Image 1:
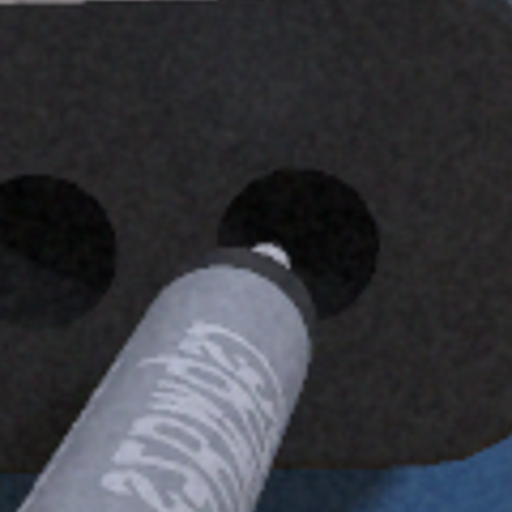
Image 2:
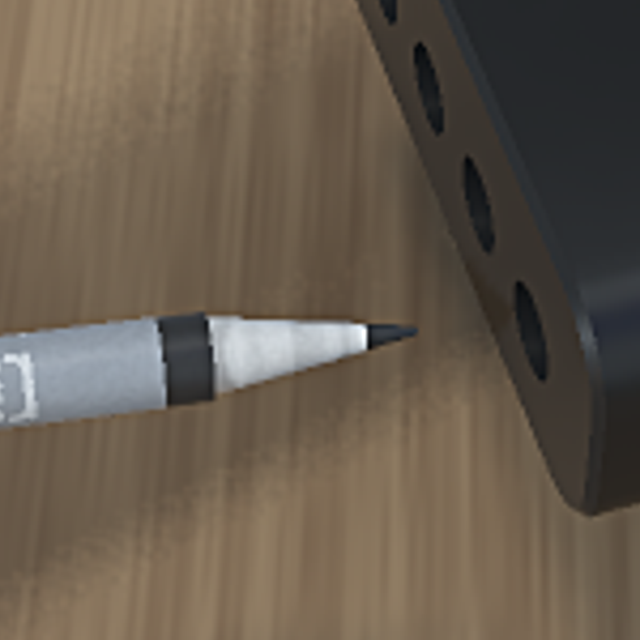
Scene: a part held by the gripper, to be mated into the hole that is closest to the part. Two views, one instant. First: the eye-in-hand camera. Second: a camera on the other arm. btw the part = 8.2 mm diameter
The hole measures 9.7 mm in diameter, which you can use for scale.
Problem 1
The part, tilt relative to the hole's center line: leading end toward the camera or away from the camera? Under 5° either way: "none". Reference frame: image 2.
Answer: none
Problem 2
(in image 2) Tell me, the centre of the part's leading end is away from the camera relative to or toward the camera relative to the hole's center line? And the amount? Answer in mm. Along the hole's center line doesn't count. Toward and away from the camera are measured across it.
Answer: 1.5 mm toward
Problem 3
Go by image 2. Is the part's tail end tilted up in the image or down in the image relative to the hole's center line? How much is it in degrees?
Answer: 6.6° up
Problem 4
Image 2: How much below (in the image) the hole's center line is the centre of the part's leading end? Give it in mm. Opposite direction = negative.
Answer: -2.5
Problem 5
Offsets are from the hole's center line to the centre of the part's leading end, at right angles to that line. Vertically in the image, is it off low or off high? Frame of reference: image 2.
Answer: High
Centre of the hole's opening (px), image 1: (297, 246)
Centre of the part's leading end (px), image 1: (275, 249)
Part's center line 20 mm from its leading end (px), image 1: (233, 332)
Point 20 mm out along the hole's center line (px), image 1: (301, 340)
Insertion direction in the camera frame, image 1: [0.09, -0.25, 0.97]
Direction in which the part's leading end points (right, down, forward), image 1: [0.20, -0.20, 0.96]
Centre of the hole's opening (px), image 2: (530, 330)
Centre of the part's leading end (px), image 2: (416, 330)
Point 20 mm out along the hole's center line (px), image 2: (323, 382)
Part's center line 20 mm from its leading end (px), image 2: (199, 357)
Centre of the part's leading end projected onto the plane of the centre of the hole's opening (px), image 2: (527, 303)
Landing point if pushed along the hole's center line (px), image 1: (275, 203)
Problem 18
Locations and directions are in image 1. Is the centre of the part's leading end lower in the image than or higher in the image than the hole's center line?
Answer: Higher
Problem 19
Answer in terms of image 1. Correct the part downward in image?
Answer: Yes
